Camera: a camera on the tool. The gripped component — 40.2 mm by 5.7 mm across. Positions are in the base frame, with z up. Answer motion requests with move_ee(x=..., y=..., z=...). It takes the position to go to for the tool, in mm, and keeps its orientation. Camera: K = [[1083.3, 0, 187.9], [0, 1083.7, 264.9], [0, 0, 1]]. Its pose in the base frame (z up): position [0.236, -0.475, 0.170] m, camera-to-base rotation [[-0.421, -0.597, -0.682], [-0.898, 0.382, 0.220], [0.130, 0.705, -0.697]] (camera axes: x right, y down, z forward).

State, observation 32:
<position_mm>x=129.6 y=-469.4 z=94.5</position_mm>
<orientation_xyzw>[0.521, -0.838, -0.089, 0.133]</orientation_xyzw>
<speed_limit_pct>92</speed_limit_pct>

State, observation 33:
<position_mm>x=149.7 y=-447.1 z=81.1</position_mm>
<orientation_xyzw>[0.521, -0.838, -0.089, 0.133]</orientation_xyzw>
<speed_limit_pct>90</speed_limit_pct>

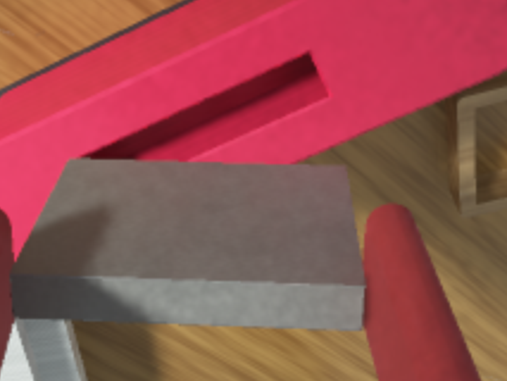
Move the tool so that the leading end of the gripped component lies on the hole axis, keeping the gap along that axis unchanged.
move_ee(x=151.1, y=-446.2, z=80.6)
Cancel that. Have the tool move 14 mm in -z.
move_ee(x=149.7, y=-447.1, z=67.1)
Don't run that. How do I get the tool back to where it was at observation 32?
move_ee(x=129.6, y=-469.4, z=94.5)
